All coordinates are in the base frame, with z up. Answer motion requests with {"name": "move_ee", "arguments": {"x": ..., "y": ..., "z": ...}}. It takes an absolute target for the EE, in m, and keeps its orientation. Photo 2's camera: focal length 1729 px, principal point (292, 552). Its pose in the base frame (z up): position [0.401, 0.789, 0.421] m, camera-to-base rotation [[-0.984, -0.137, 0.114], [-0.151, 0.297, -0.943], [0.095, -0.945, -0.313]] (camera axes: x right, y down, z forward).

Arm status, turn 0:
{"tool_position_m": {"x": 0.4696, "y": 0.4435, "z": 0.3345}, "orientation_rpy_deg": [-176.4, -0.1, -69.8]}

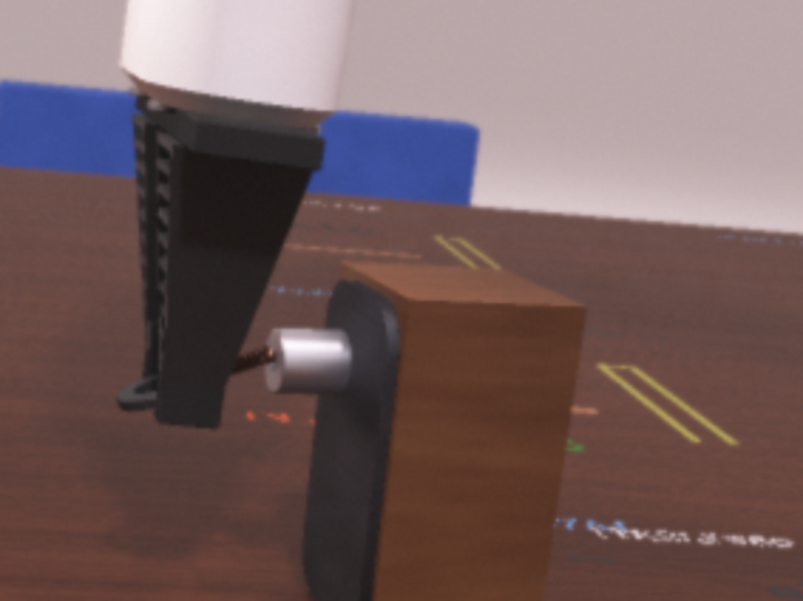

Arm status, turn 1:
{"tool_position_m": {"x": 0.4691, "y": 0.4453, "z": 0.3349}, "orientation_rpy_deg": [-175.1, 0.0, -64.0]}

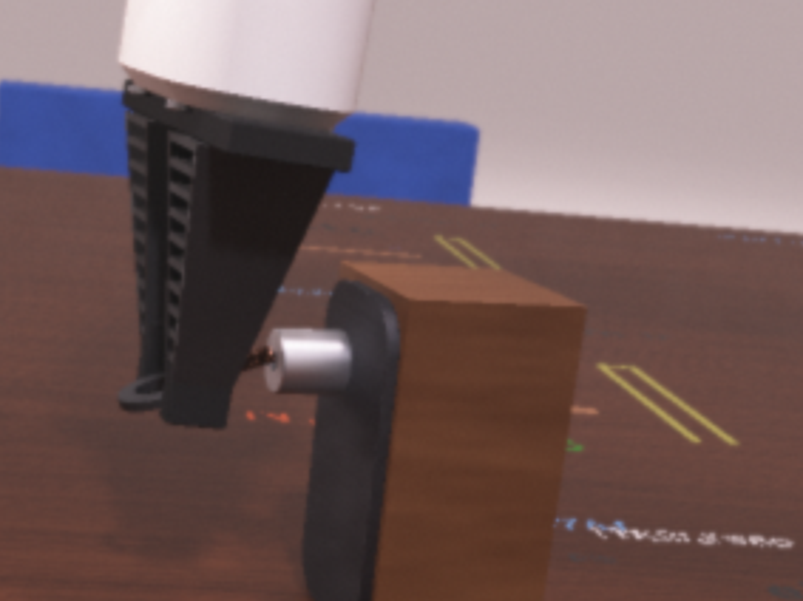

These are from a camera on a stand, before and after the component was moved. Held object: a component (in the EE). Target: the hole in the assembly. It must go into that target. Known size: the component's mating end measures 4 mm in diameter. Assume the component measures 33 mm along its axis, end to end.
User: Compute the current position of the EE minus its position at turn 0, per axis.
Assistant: {"x": -0.0005, "y": 0.0018, "z": 0.0004}
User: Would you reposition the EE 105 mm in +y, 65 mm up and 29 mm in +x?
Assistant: {"name": "move_ee", "arguments": {"x": 0.4981, "y": 0.5503, "z": 0.3999}}
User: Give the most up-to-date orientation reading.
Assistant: [-175.1, 0.0, -64.0]
